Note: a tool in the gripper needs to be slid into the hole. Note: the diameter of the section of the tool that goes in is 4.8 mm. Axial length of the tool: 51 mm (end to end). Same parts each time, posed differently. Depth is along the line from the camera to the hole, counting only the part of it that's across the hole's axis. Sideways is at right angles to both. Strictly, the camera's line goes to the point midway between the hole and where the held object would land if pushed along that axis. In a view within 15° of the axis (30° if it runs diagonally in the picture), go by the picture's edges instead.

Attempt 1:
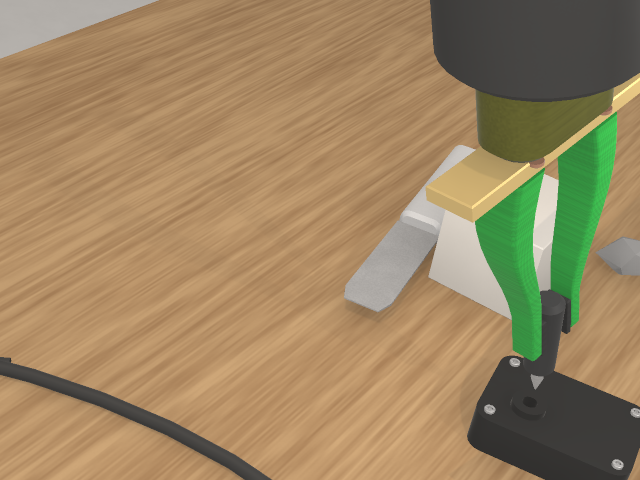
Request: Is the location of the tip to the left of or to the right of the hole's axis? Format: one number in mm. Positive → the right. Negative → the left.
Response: 0.2
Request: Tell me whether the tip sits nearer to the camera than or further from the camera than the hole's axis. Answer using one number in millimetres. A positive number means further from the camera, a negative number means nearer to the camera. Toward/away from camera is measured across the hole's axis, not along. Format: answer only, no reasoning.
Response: 0.5
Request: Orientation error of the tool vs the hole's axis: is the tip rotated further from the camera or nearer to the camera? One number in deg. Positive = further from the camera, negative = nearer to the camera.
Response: 13
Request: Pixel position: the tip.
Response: (535, 388)
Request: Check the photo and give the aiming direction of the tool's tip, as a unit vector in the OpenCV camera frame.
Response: [0.04, 0.71, 0.70]

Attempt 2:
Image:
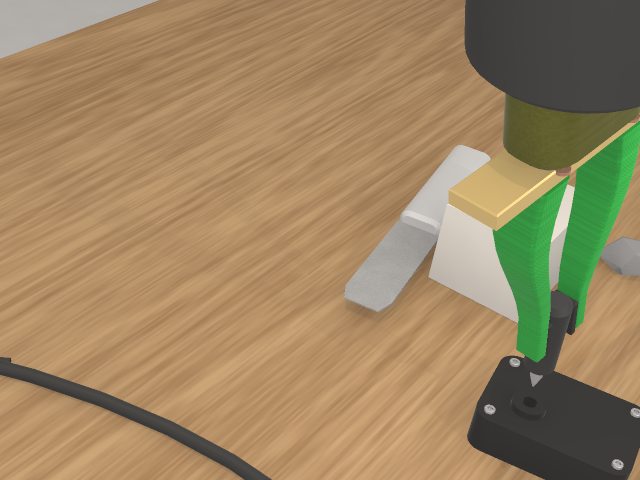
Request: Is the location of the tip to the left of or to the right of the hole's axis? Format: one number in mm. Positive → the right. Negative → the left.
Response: -0.9
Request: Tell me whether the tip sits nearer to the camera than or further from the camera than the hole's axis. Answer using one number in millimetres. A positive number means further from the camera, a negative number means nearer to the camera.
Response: -2.0
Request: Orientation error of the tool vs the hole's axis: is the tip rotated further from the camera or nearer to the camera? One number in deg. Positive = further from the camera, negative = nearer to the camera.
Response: 14
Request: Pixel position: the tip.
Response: (533, 385)
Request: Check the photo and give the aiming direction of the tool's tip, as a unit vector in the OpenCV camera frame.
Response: [-0.02, 0.67, 0.74]
